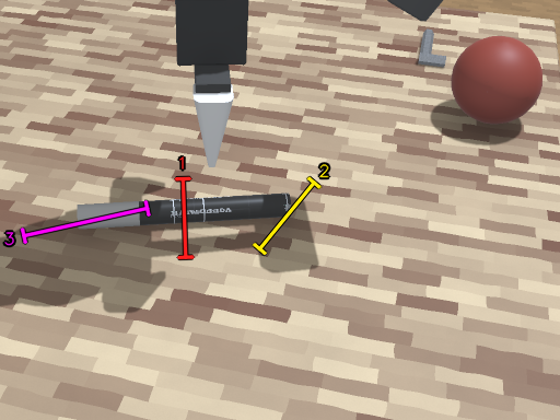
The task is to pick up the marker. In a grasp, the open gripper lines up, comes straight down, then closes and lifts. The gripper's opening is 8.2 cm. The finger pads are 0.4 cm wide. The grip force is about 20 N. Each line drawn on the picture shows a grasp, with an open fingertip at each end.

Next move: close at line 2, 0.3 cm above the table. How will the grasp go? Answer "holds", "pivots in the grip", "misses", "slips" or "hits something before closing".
slips
